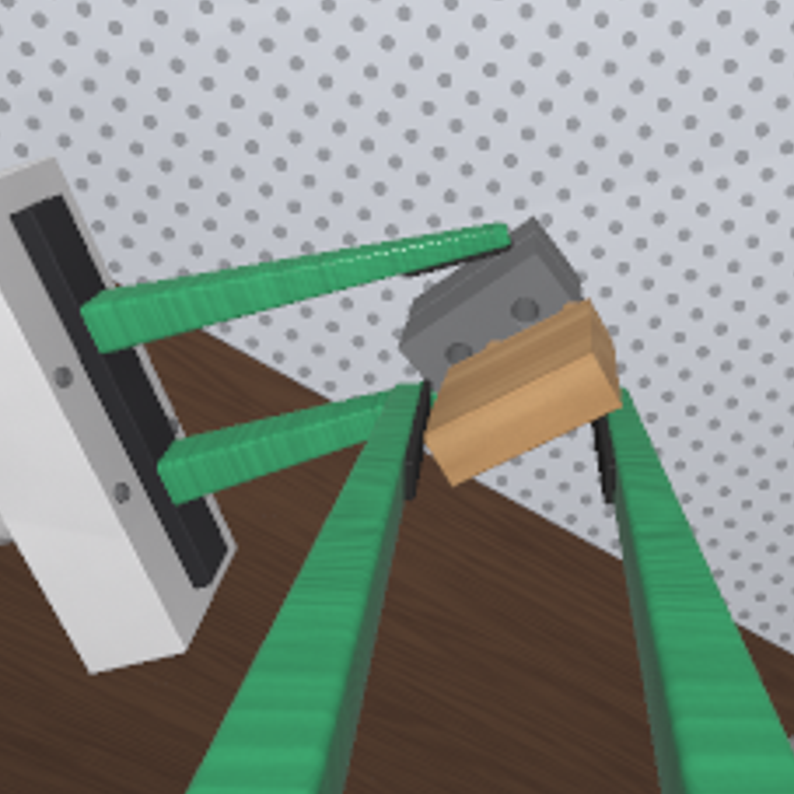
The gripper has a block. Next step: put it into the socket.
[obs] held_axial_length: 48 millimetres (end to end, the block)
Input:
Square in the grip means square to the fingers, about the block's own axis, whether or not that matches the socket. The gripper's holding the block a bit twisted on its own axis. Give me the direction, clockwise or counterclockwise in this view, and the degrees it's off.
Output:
Counterclockwise, 30°
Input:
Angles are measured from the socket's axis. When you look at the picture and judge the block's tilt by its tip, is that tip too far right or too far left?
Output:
The tip is too far right.
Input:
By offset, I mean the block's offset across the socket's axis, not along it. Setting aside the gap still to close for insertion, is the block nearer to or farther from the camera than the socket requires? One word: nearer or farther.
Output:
nearer
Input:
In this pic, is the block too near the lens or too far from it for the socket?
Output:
Too near
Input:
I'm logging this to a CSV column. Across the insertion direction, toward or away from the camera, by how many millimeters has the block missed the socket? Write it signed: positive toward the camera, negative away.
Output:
4.7
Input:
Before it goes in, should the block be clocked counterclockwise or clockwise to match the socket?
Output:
counterclockwise
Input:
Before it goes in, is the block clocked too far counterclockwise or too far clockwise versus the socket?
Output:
clockwise
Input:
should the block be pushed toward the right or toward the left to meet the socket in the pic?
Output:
toward the left
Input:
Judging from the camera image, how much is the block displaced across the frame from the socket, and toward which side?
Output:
9.6 mm toward the right
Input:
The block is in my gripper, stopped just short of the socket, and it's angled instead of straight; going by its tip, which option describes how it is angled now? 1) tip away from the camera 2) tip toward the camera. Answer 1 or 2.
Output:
1
